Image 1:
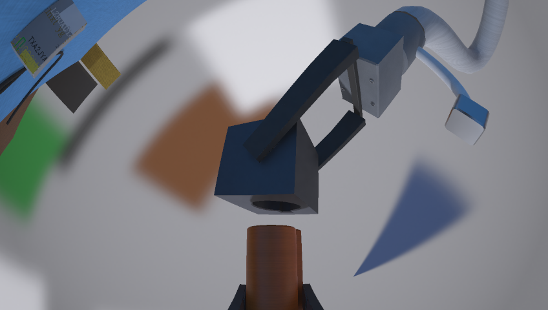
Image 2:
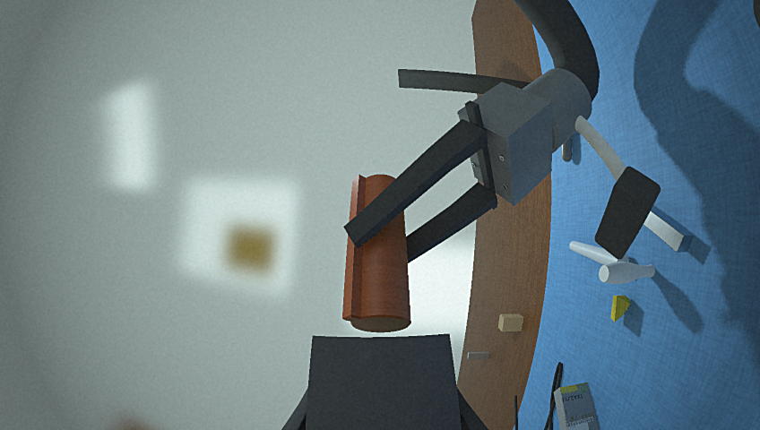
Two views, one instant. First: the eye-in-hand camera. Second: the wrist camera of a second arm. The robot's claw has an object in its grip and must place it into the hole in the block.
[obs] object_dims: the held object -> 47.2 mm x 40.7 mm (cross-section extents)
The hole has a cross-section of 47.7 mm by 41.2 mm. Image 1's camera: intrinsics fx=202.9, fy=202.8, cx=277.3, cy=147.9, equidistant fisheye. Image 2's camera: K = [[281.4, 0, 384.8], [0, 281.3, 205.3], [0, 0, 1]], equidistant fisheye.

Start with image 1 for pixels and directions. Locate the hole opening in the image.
(276, 206)
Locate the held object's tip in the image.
(271, 228)
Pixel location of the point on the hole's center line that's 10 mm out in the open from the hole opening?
(275, 218)
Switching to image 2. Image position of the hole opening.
(381, 350)
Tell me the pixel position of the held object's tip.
(380, 325)
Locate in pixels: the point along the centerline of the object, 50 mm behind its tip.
(380, 261)
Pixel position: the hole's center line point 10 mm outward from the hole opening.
(381, 336)
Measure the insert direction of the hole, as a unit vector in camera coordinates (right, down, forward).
[0.03, 0.70, -0.72]
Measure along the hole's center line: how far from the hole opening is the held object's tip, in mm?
19.0 mm
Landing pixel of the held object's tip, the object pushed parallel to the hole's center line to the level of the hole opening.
(381, 352)
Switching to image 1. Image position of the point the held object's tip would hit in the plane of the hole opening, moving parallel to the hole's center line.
(273, 206)
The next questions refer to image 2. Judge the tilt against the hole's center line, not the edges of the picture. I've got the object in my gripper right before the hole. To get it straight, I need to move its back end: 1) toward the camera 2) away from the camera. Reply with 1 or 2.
2
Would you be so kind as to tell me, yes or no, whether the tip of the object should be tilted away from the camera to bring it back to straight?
No
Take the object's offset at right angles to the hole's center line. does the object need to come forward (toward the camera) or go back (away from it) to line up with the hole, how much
forward, 3.0 mm
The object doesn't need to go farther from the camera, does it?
No, it doesn't.
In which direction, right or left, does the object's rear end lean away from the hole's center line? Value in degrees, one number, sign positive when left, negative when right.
-1
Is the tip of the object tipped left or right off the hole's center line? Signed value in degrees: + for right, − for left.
-1
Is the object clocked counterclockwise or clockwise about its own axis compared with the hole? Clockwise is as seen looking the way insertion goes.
Counterclockwise
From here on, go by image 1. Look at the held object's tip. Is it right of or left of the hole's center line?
Left
